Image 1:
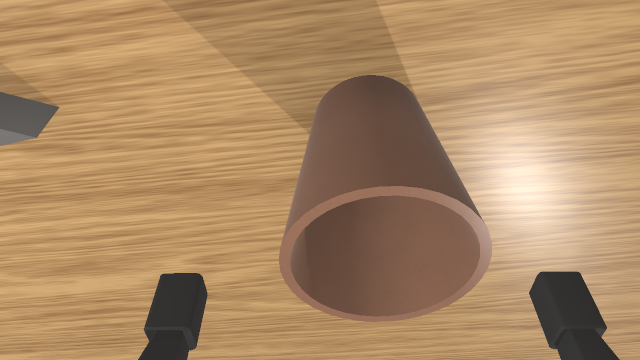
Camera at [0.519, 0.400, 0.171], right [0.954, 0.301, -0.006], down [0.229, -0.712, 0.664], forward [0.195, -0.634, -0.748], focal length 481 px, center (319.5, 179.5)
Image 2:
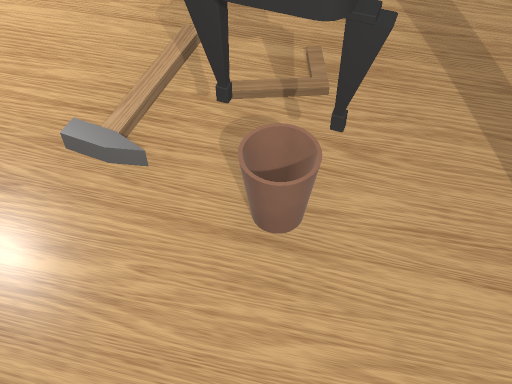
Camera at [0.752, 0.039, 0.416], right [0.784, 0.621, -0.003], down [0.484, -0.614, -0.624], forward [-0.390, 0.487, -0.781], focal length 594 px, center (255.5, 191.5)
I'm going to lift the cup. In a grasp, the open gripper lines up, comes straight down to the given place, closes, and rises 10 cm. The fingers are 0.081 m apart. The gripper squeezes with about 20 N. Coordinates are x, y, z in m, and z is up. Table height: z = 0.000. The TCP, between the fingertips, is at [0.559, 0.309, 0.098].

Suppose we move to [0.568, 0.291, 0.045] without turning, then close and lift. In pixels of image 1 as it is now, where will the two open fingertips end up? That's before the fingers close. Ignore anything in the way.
[249, 195] and [475, 194]

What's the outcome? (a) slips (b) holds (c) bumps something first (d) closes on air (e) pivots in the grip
b
